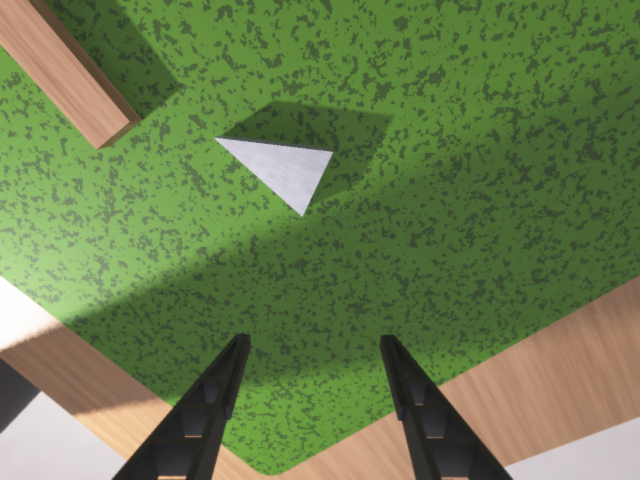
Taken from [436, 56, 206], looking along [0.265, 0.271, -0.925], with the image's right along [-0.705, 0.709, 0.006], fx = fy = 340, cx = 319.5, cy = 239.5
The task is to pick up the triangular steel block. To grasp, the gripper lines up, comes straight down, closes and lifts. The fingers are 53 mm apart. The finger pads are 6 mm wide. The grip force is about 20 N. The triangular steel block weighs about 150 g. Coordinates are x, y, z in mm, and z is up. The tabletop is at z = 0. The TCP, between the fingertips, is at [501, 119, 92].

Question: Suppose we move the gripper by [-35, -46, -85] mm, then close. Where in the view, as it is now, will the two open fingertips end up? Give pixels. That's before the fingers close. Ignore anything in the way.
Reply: [255, 163] and [347, 164]

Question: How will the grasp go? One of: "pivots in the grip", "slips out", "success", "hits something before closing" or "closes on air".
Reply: hits something before closing

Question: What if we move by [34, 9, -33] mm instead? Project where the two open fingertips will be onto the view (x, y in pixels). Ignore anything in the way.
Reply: [232, 346] and [332, 346]

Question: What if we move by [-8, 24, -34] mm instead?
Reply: [309, 313] and [411, 314]

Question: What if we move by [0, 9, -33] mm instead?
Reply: [275, 306] and [380, 307]

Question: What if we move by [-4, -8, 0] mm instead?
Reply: [242, 322] and [374, 323]

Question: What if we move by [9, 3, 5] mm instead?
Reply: [240, 366] and [370, 367]

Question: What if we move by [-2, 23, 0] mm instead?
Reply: [295, 367] and [419, 368]

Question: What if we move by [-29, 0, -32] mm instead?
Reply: [303, 260] and [414, 261]

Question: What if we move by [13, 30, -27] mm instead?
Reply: [288, 353] and [391, 354]
